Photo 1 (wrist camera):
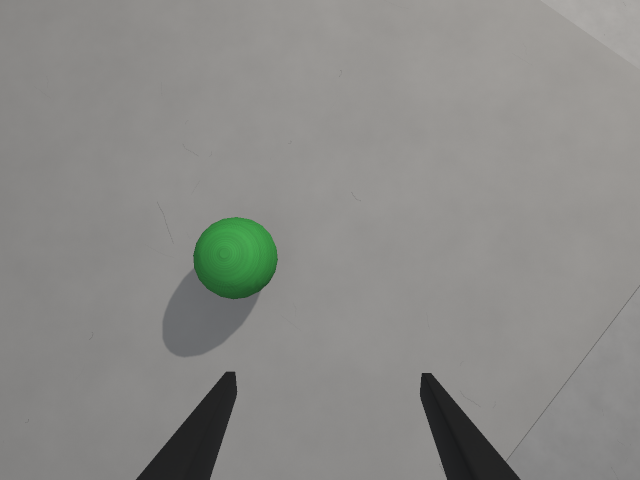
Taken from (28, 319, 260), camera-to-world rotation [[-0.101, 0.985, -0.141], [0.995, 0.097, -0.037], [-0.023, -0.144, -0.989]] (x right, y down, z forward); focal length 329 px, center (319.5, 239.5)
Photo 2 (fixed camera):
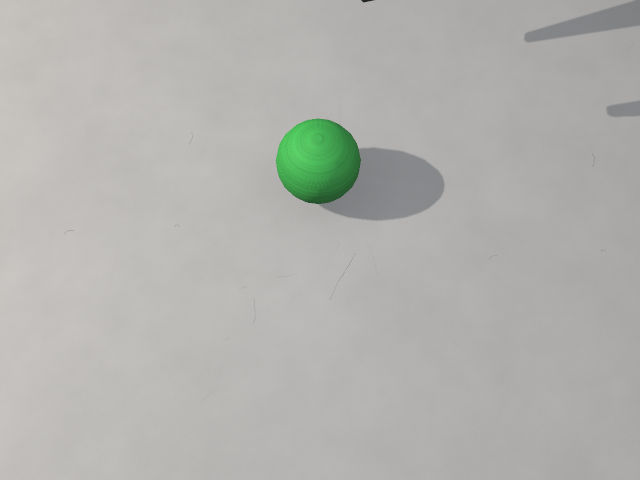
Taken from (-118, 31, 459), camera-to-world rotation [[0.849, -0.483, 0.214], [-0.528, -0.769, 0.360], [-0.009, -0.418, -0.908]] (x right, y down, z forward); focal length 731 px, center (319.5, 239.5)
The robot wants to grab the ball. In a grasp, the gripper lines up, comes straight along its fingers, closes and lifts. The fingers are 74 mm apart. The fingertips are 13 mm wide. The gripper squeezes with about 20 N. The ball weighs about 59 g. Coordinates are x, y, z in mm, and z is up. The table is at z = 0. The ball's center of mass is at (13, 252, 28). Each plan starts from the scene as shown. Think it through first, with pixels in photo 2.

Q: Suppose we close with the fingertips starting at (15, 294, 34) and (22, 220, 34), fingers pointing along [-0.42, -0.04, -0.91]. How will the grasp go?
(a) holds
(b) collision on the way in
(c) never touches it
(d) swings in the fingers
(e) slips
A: Open fingertips: (288, 112) and (354, 186)
Their height above the table: 34 mm
Way in: clear.
The fingers overlap it by 21 mm from their tips.
Width at the pads: 54 mm
Once gripped, the pads press on it about 15° from head-on.
Weight: about 59 g
Center of mass: (318, 161)
The pads can hold that.
Answer: a

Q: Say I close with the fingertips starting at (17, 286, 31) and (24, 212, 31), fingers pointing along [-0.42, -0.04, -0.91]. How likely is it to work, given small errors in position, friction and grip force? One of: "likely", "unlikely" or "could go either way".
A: Open fingertips: (297, 122) and (364, 196)
Their height above the table: 31 mm
Way in: clear.
The fingers overlap it by 24 mm from their tips.
Width at the pads: 55 mm
Once gripped, the pads press on it about 15° from head-on.
Weight: about 59 g
Center of mass: (318, 161)
The pads can hold that.
Answer: likely

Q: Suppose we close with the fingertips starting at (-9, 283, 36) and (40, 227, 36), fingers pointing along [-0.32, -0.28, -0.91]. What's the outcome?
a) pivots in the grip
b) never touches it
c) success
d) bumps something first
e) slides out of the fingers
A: Open fingertips: (266, 137) and (371, 165)
Their height above the table: 36 mm
Way in: clear.
The fingers overlap it by 21 mm from their tips.
Width at the pads: 54 mm
Once gripped, the pads press on it about 20° from head-on.
Weight: about 59 g
Center of mass: (318, 161)
The pads can hold that.
Answer: c

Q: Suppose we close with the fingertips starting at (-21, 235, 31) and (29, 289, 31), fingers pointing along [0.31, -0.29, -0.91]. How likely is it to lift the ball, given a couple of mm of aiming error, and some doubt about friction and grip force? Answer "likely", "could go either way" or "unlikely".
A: Open fingertips: (287, 202) and (310, 110)
Their height above the table: 31 mm
Way in: clear.
The fingers overlap it by 20 mm from their tips.
Width at the pads: 52 mm
Once gripped, the pads press on it about 20° from head-on.
Weight: about 59 g
Center of mass: (318, 161)
The pads can hold that.
Answer: likely
